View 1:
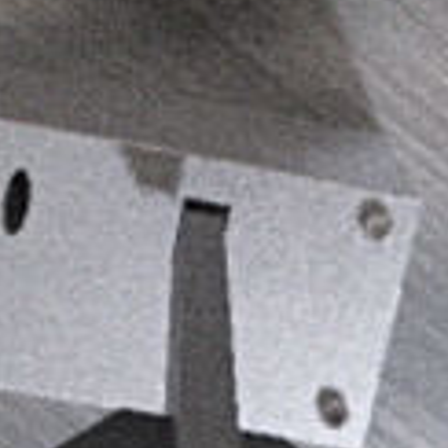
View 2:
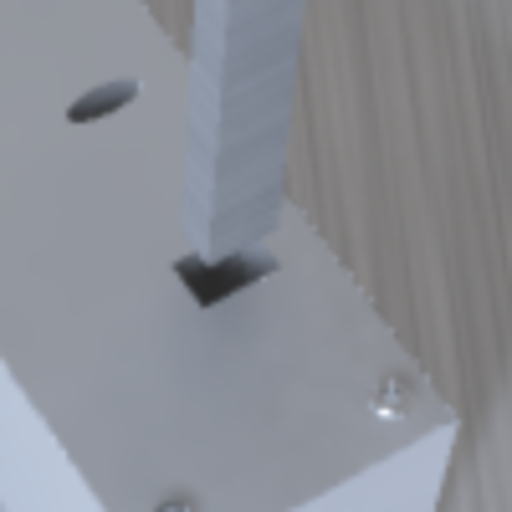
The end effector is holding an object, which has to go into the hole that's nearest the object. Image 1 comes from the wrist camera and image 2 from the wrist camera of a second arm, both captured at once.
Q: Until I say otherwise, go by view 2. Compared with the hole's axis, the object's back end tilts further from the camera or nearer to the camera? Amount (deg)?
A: 0.6 degrees further

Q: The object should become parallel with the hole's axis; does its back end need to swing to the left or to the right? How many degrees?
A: 0.4 degrees right

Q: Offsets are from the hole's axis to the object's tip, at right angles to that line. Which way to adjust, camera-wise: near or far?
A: Near.

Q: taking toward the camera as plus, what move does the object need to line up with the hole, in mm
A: +0.8 mm
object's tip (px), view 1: (197, 246)
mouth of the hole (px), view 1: (200, 236)
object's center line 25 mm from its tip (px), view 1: (197, 313)
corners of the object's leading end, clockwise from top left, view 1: (184, 210), (224, 218), (210, 281), (171, 274)
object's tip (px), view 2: (229, 230)
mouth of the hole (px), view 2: (226, 266)
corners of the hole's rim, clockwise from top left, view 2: (170, 265), (248, 223), (281, 267), (203, 309)
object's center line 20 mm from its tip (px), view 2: (238, 127)
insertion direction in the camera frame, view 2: [0.03, 0.40, 0.92]
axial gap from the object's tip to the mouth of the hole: 6.4 mm
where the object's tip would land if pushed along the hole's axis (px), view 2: (226, 260)
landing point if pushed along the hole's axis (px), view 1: (196, 232)
